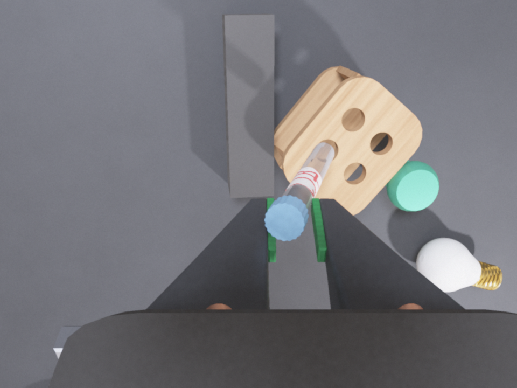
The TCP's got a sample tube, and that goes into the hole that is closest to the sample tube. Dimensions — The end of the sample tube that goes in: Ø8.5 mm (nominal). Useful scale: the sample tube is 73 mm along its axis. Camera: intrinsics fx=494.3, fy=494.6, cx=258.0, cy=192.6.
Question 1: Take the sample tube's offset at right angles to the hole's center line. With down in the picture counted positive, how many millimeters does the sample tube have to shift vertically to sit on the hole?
2.1 mm
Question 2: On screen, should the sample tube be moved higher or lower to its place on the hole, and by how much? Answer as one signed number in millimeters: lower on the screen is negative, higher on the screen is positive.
-2.1 mm
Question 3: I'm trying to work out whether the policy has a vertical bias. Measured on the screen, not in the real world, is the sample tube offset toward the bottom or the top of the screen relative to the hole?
Top
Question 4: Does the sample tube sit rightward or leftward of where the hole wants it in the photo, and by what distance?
Leftward, 3.6 mm
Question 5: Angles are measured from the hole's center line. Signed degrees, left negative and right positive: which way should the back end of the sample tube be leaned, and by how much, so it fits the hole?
+22°
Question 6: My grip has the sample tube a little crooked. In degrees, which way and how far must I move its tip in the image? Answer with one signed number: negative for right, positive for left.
22°
